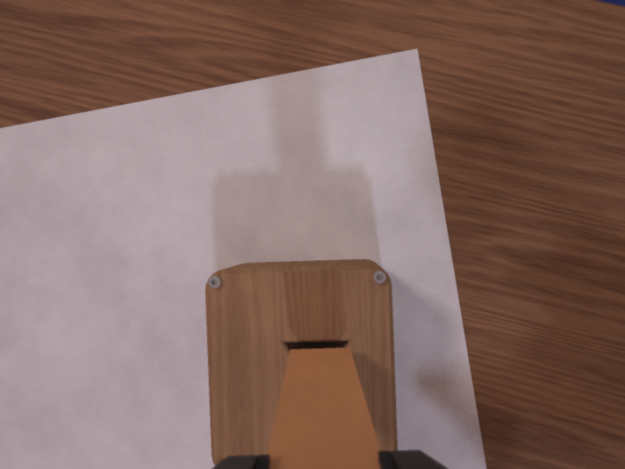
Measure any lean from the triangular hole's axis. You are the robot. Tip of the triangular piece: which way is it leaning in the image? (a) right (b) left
b

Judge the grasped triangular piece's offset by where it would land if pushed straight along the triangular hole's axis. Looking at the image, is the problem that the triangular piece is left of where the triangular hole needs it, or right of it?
It's right of it.

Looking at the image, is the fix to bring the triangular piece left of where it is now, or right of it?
The fix is to bring it left.
